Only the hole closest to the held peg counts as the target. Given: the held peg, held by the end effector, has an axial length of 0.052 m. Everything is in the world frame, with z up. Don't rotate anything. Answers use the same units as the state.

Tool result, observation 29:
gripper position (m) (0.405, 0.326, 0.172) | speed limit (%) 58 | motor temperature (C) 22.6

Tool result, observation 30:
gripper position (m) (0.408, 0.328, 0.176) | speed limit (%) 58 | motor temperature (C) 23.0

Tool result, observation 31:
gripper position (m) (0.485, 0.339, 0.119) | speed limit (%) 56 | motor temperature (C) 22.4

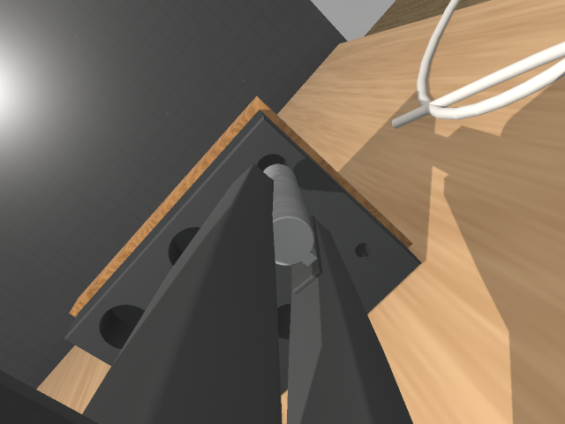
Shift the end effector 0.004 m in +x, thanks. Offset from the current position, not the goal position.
(0.004, 0.000, 0.000)
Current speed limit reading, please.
56%
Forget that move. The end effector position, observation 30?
(0.408, 0.328, 0.176)
